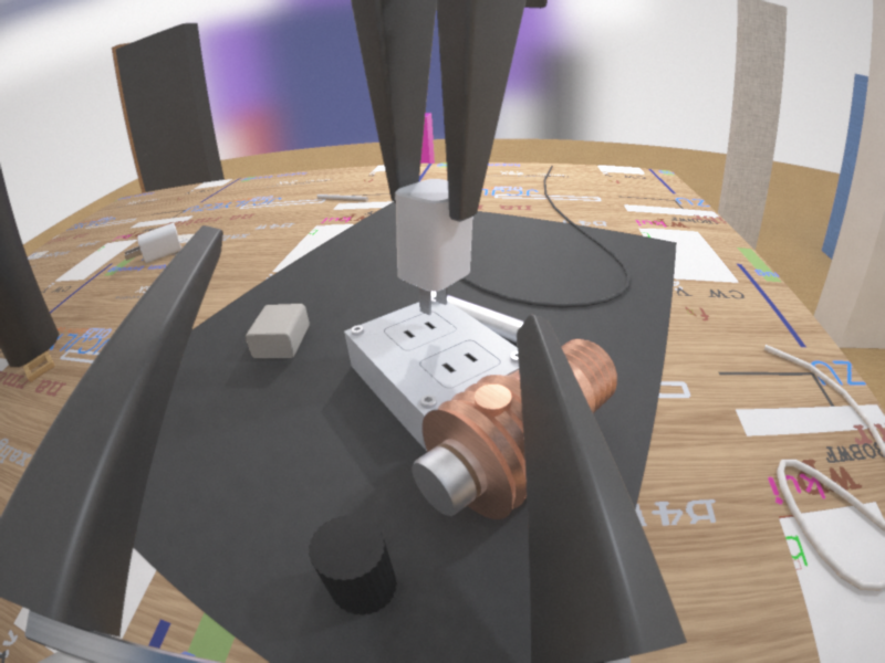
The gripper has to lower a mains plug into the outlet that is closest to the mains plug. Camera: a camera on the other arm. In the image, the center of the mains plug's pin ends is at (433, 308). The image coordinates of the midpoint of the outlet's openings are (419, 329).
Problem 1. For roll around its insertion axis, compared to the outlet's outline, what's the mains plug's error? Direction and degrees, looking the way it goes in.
Counterclockwise 18°

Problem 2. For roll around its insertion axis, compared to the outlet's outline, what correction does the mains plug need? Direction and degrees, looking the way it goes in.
Clockwise 18°

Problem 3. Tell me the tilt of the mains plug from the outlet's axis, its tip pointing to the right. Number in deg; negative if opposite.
-4

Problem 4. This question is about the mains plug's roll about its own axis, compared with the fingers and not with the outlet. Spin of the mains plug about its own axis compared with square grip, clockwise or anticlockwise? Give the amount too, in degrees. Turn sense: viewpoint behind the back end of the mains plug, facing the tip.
0 deg
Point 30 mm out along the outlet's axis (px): (414, 278)
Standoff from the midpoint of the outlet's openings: 12.5 mm
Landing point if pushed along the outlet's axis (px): (435, 329)
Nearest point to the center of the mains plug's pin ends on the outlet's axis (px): (417, 309)
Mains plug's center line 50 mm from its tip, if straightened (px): (426, 213)
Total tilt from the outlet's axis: 4 deg
